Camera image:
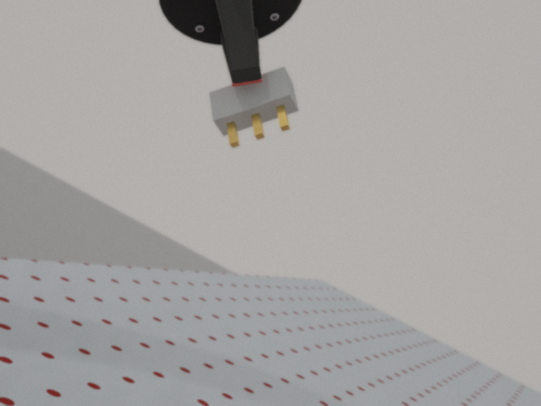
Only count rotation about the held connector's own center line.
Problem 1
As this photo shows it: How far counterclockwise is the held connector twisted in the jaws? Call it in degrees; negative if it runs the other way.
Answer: 15
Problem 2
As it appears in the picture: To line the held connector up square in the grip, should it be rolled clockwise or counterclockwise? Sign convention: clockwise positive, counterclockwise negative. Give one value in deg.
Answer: 15
